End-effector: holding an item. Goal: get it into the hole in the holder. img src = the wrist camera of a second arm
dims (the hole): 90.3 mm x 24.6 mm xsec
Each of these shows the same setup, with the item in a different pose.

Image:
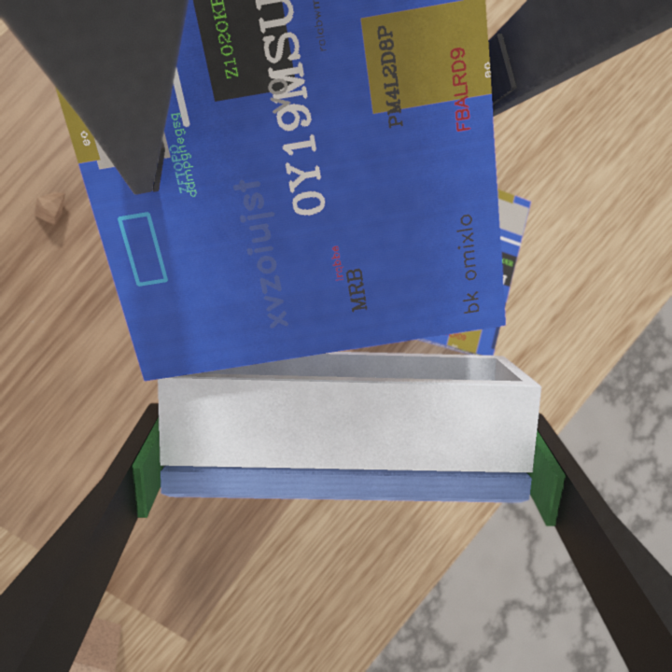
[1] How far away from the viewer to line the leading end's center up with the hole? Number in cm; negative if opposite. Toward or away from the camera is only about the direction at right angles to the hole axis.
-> 1.17

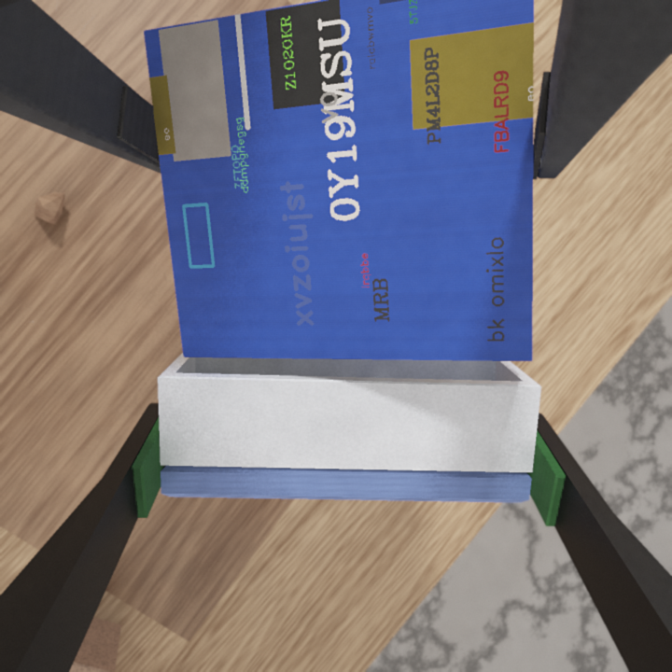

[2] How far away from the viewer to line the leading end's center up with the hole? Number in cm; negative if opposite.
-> 0.98

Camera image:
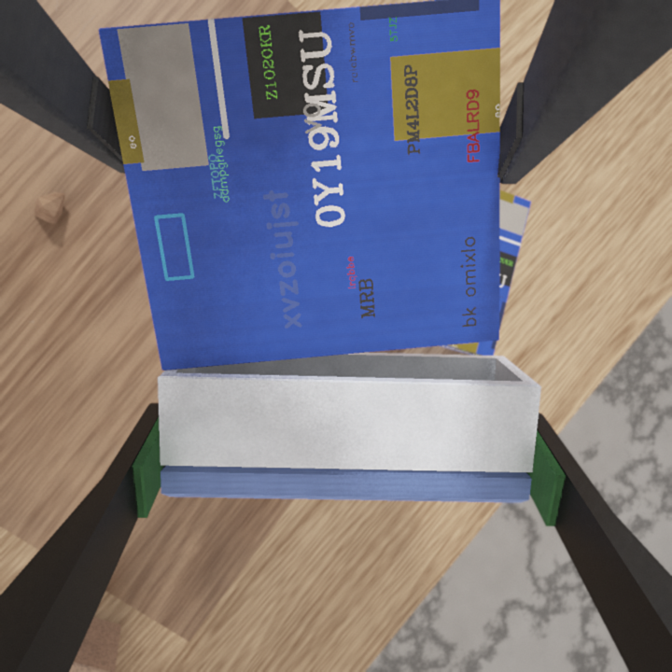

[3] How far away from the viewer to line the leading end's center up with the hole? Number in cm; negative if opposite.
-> 0.04
